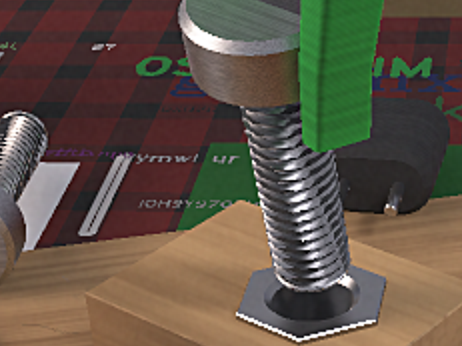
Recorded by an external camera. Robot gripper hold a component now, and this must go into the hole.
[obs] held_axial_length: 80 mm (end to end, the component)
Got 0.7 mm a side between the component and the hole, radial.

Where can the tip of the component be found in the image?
[312, 266]
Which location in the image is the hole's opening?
[312, 294]
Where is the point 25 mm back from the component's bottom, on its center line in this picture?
[299, 191]
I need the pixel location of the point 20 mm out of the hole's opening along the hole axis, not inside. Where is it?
[307, 226]
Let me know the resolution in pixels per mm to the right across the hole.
3.9
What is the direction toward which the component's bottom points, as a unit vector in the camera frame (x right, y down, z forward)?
[0.12, 0.66, 0.74]
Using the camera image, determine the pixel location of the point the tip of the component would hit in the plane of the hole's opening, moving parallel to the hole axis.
[314, 295]
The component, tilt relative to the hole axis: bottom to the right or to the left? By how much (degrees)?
5 degrees right
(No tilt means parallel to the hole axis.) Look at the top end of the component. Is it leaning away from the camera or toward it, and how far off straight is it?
Toward the camera, 12 degrees
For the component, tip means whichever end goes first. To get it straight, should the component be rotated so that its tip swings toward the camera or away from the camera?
Toward the camera
